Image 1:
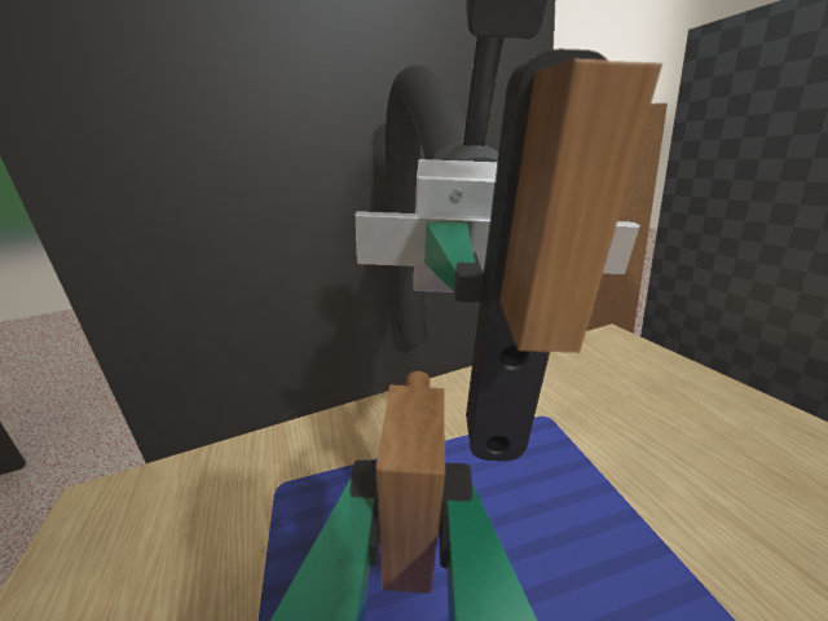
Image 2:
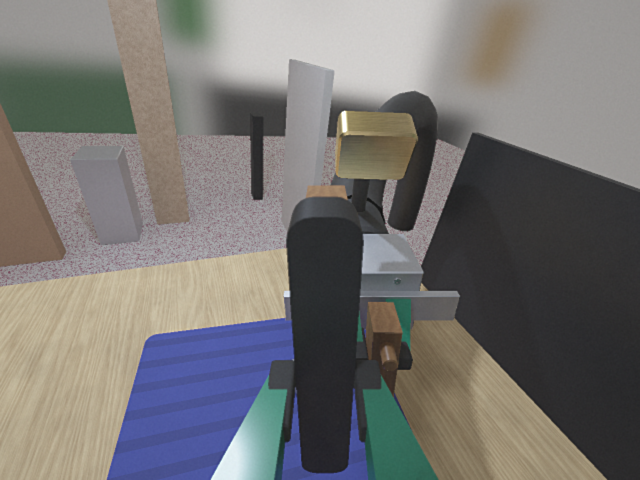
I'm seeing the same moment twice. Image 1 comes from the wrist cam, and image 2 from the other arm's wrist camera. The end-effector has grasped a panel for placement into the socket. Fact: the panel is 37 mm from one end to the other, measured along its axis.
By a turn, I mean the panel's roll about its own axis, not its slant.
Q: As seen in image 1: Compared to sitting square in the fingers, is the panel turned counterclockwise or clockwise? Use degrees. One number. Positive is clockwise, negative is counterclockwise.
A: 0
